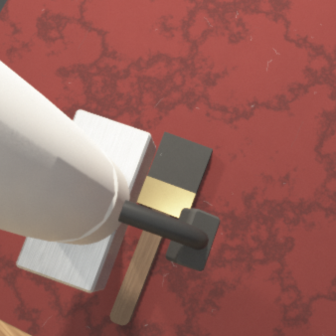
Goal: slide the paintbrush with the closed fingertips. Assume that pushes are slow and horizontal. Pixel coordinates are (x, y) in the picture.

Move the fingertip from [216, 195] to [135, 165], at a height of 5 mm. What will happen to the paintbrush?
It slides, and turns counterclockwise by about 35° (seen from above).
